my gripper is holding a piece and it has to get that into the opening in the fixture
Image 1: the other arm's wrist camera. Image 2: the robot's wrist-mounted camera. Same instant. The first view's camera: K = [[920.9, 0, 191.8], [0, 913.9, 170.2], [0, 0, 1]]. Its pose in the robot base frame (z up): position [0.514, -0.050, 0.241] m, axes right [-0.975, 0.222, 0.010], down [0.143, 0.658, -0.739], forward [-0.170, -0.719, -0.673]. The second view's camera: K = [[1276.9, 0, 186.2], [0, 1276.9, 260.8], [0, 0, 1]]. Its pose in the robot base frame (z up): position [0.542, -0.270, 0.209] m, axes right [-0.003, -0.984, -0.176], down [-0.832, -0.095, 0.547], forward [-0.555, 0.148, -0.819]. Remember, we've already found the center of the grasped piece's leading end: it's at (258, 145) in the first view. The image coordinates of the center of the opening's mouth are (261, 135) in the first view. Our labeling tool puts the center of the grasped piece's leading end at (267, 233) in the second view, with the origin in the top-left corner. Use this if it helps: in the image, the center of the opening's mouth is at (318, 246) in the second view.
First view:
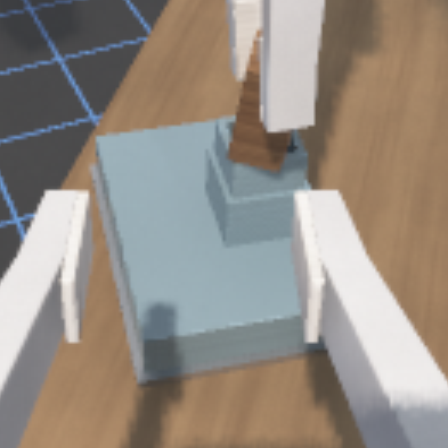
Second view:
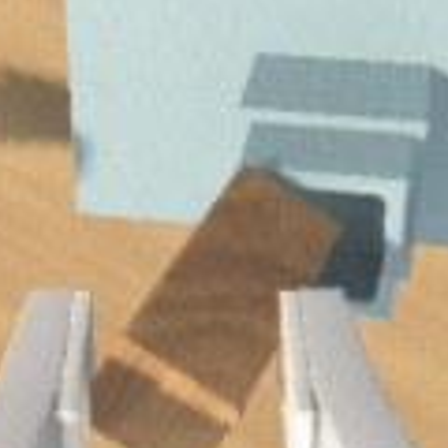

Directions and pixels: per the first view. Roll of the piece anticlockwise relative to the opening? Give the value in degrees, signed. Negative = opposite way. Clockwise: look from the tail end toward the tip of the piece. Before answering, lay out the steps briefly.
Across its tip, its midline runs from (231, 138) to (284, 151)
Matched to the opening, that would run from (232, 148) to (284, 142)
So it's rolled about 26° clockwise
Answer: -26
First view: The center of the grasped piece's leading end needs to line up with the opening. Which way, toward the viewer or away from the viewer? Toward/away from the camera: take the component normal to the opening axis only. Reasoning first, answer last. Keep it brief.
The first view: tip at (258, 145), opening at (261, 135)
The second view: tip at (267, 233), opening at (318, 246)
Let g be the gap along the axis, d the offset away from the first view's camera, and s the offset to the right in the first view
s ≈ -0.6 mm
In the first view it looks -3.0 mm out along the axis: 0.77 g + 0.64 d = -3.0
In the second view it looks -7.4 mm across the axis (right is positive): 0.97 d - 0.24 s = -7.4
Solving: g = 2.6 mm, d = -7.8 mm
Answer: away
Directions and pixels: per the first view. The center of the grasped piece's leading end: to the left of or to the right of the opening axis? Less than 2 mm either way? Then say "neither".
neither
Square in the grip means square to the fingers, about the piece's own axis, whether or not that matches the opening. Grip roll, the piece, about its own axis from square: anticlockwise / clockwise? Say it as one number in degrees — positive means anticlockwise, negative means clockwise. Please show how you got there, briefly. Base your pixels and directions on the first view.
Across its tip, its midline runs from (231, 138) to (284, 151)
Square in the fingers, that would run from (232, 147) to (284, 142)
So it's rolled about 25° clockwise
Answer: -25
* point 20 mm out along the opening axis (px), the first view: (265, 85)
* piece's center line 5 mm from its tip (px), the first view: (261, 135)
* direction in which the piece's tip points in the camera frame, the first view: [-0.10, 0.59, 0.80]
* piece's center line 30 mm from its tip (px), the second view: (186, 362)
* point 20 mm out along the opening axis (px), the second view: (304, 328)
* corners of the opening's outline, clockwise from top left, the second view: (256, 185), (387, 197), (377, 304), (253, 292)
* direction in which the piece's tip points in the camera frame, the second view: [0.38, -0.55, 0.74]
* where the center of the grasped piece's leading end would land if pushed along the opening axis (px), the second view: (269, 223)
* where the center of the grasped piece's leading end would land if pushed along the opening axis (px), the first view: (257, 151)
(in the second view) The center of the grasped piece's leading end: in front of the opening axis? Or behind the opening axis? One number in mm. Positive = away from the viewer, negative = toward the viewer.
-2.1
